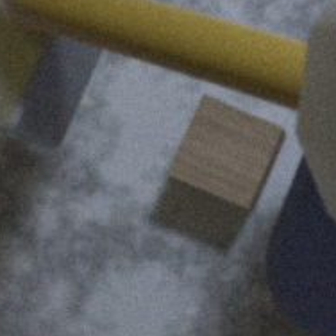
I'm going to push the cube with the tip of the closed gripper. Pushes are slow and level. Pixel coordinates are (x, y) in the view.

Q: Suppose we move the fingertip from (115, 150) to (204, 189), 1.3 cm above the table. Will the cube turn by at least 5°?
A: Yes
